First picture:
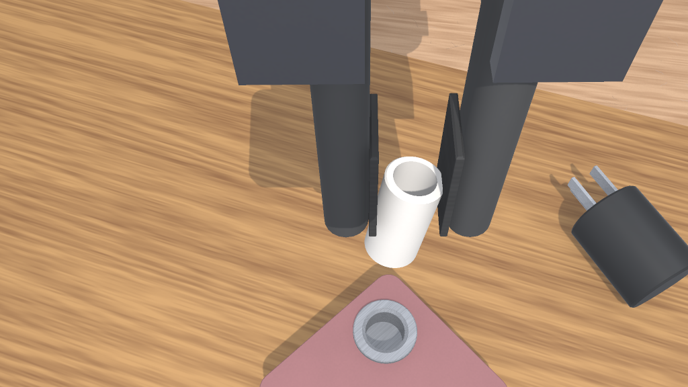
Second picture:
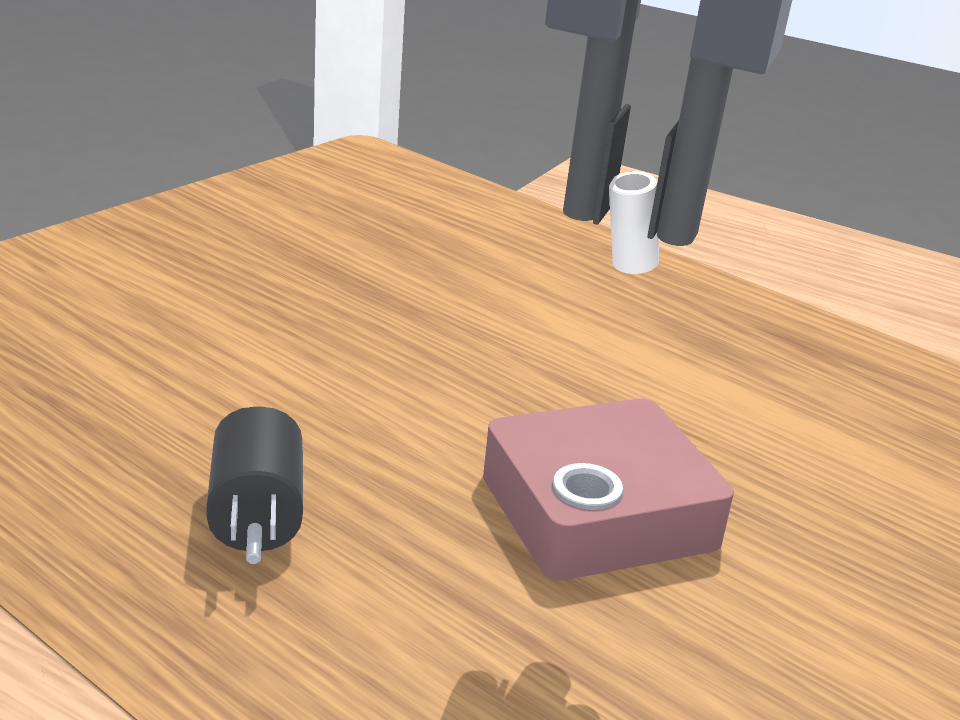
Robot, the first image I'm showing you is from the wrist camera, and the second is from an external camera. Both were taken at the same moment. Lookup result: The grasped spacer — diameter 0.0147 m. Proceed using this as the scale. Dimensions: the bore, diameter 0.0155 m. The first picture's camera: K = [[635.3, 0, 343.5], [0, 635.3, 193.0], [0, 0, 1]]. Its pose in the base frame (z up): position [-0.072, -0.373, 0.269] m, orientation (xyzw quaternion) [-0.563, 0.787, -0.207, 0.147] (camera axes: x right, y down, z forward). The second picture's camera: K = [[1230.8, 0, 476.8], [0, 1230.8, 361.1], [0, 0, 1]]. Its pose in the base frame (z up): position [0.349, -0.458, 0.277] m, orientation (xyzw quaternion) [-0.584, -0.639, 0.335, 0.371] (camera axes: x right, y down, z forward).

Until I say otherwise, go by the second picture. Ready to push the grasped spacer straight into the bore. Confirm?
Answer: No. Swing the grasped spacer's top 10° to the right and 7° away from the viewer, pivoting on its tip. Move the grasped spacer 4 mm to the left and 2 mm toward the viewer. Then guide it straight in.

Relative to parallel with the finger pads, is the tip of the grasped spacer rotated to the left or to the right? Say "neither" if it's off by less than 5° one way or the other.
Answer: right
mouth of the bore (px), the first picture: [385, 329]
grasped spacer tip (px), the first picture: [391, 244]
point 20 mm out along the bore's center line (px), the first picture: [388, 313]
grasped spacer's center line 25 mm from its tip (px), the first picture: [412, 187]
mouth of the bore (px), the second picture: [588, 483]
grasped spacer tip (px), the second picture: [635, 261]
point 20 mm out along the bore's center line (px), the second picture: [595, 435]
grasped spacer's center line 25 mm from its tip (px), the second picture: [633, 191]
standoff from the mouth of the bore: 86 mm
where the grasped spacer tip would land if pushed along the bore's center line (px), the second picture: [600, 481]
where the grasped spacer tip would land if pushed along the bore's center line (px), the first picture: [376, 337]

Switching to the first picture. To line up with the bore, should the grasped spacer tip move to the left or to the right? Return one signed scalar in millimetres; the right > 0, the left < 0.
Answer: 3

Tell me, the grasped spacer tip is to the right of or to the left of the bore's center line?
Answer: left
